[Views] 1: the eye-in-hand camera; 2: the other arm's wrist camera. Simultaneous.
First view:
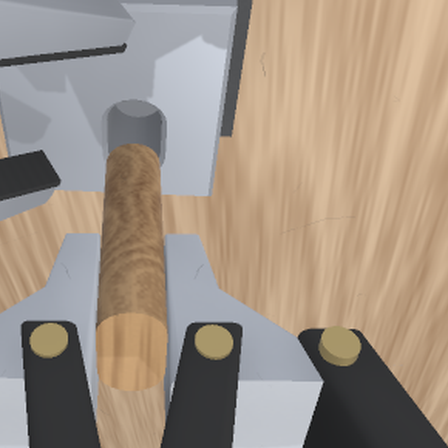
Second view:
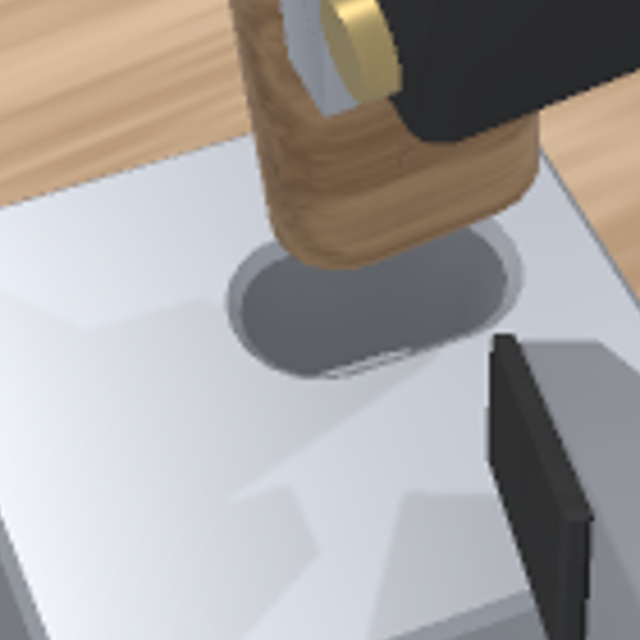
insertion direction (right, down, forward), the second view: [-0.01, 0.58, 0.82]
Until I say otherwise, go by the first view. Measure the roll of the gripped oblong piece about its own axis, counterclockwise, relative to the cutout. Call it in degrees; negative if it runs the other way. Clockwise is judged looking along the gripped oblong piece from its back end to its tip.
0
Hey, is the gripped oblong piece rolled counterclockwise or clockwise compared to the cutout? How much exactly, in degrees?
0°
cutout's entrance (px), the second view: (375, 285)
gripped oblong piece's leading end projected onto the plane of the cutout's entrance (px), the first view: (135, 145)
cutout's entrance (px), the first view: (134, 140)
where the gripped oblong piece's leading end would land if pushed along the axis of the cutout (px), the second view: (393, 276)
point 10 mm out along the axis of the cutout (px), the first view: (131, 179)
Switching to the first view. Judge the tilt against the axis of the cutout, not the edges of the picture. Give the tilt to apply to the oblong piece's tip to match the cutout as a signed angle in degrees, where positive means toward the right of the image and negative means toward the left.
+2°
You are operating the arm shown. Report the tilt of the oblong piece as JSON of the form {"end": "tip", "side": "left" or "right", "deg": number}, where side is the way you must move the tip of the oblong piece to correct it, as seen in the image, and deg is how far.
{"end": "tip", "side": "right", "deg": 2}
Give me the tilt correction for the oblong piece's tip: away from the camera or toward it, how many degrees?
Toward the camera, 8°
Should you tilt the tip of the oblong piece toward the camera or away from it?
toward
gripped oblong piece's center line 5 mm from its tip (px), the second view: (398, 133)
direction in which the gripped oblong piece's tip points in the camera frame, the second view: [0.13, 0.56, 0.82]
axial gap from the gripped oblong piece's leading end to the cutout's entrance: 9 mm
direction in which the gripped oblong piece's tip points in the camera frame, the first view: [0.01, -0.60, 0.80]
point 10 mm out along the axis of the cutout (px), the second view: (386, 188)
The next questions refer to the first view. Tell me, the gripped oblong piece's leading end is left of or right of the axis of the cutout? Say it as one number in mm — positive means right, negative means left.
0
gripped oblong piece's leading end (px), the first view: (132, 182)
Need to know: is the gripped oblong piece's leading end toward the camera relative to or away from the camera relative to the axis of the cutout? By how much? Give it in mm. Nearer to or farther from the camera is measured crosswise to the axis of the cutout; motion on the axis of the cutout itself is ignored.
1 mm away
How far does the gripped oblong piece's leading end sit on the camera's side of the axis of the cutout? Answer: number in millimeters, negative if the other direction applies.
-1
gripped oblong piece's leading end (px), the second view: (404, 185)
